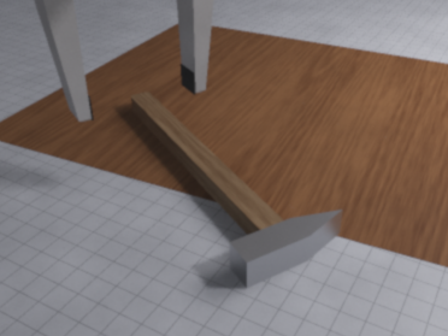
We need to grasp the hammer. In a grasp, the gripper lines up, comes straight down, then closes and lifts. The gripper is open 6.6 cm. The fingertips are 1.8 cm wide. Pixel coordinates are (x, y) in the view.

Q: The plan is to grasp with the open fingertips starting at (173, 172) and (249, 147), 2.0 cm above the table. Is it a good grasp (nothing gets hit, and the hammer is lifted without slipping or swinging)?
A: No
